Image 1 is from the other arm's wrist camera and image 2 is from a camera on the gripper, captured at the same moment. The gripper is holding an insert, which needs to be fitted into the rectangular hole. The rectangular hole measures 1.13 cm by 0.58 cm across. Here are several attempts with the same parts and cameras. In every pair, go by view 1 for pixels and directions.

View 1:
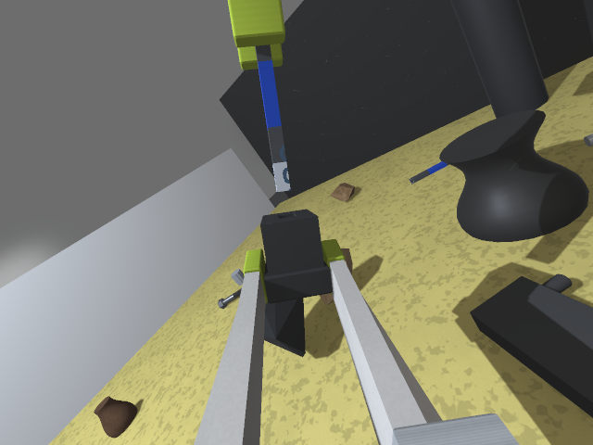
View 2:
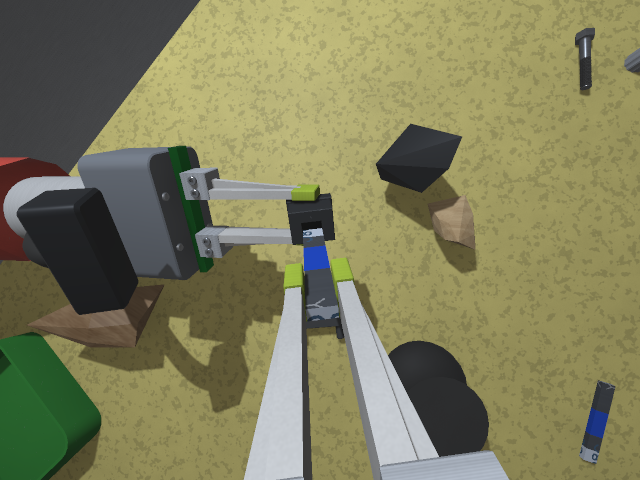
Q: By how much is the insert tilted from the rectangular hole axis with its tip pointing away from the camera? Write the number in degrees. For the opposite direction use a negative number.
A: 0
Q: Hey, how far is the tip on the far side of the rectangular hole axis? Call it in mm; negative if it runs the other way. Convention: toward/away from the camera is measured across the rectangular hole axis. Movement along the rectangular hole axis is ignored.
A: 0.0
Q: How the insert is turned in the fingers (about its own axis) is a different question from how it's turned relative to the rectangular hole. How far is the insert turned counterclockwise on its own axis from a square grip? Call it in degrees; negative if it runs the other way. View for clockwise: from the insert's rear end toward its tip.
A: 0
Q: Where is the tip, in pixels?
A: [283, 190]
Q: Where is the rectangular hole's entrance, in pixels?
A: [286, 215]
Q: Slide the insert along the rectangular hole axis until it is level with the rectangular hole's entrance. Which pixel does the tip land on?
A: [286, 215]

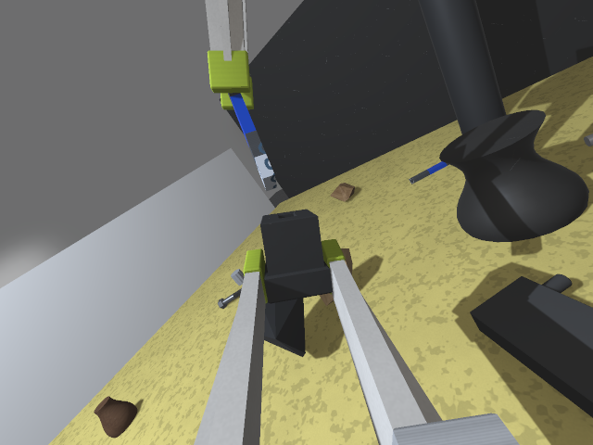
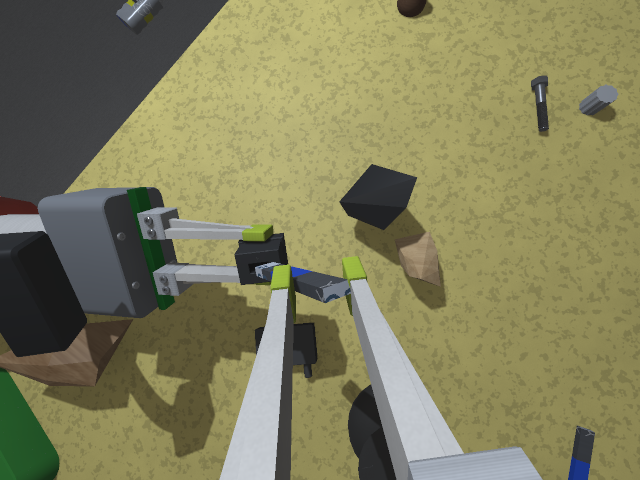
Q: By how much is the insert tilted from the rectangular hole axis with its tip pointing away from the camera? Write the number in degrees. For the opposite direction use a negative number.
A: -29
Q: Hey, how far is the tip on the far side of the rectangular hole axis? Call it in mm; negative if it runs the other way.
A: +5.5
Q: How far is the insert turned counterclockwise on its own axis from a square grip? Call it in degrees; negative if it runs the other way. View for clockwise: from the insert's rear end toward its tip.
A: +3
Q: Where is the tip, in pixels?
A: [270, 183]
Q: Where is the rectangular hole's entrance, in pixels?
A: [286, 215]
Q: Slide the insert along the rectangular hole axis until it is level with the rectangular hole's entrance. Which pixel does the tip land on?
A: [275, 215]

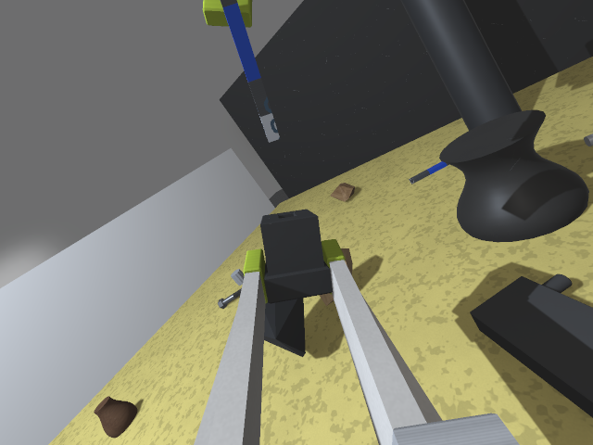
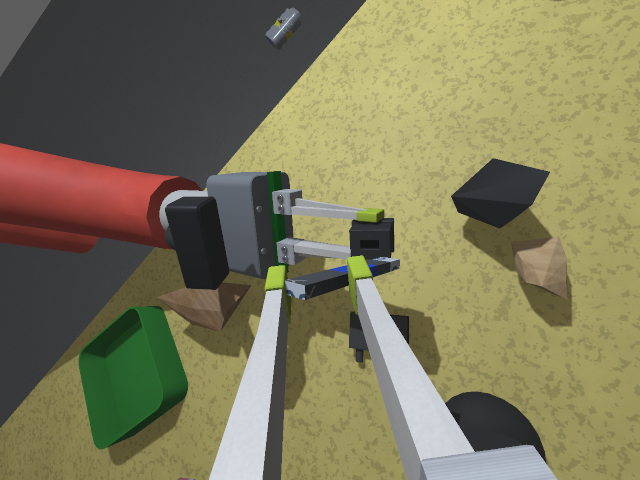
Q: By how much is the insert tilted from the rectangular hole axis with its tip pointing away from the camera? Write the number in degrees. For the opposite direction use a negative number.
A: +26
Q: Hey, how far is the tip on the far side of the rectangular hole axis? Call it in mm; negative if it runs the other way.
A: +13.6
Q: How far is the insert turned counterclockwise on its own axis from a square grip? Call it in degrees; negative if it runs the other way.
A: -10
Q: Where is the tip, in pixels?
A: [273, 137]
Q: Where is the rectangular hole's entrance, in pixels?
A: [286, 215]
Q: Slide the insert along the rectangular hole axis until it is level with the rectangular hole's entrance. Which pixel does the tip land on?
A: [284, 212]

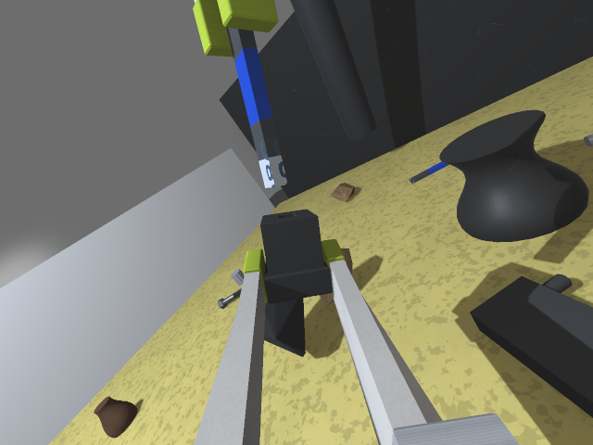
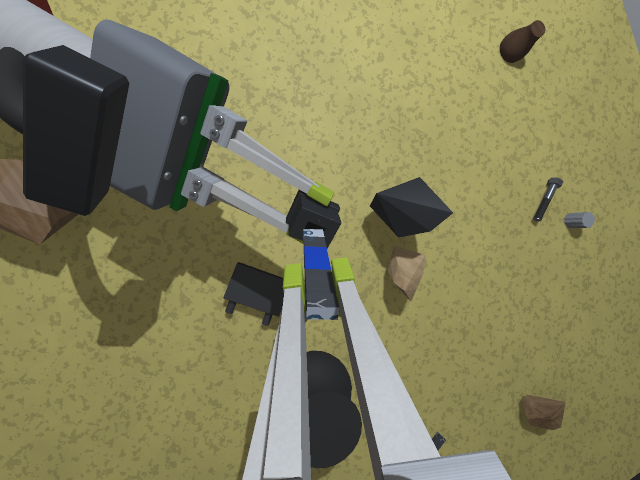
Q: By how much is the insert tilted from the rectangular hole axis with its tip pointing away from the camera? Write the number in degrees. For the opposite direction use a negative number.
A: +3
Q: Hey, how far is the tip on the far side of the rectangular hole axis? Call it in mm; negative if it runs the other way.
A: -3.4
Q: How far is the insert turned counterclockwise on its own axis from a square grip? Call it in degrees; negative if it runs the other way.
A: -10
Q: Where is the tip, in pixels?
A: [276, 186]
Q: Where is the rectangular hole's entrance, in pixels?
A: [286, 215]
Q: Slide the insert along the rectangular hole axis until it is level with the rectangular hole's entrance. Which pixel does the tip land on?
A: [280, 217]

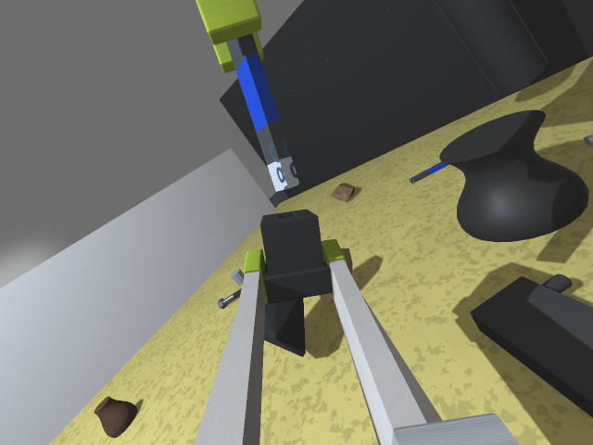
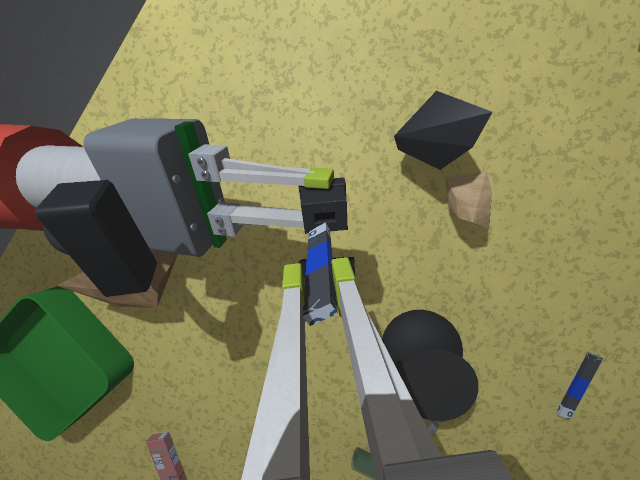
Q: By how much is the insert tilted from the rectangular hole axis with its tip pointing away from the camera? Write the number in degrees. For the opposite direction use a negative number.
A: +1
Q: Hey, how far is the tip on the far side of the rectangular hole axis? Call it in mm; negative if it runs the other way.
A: -3.5
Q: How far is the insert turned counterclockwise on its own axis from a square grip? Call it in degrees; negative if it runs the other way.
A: +24
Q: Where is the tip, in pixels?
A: [287, 188]
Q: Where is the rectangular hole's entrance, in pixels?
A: [286, 215]
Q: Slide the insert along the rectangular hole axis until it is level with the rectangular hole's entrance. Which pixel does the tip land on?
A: [291, 215]
